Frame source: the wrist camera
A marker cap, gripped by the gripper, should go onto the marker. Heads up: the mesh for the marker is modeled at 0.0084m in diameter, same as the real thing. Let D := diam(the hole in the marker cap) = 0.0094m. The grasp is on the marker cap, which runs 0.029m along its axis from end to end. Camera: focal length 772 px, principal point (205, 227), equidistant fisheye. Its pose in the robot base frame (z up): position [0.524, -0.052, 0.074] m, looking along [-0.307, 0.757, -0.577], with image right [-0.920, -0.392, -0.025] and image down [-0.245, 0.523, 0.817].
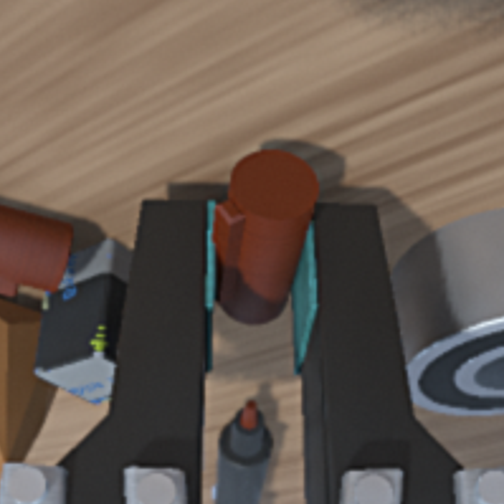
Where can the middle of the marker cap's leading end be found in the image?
(252, 294)
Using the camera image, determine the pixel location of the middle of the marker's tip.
(251, 404)
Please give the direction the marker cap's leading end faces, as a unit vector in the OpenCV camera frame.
[-0.05, 0.57, 0.82]
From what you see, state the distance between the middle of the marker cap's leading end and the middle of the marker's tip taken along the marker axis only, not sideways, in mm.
54.6 mm
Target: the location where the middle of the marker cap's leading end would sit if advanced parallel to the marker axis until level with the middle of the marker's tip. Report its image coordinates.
(239, 415)
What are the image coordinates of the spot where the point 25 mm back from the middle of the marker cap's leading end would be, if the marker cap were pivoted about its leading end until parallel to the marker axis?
(261, 201)
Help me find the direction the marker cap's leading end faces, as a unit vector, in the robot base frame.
[-0.34, 0.94, 0.00]
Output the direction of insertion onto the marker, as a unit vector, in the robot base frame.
[-0.39, 0.92, 0.00]
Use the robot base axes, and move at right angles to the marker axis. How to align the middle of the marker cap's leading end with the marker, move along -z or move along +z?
-z
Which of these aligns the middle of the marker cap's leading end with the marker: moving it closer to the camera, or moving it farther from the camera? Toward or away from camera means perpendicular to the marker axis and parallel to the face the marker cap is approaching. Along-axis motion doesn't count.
Farther
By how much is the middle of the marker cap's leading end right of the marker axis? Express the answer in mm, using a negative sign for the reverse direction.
-2.4
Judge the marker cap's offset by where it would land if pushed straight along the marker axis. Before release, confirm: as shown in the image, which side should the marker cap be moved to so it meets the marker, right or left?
Right
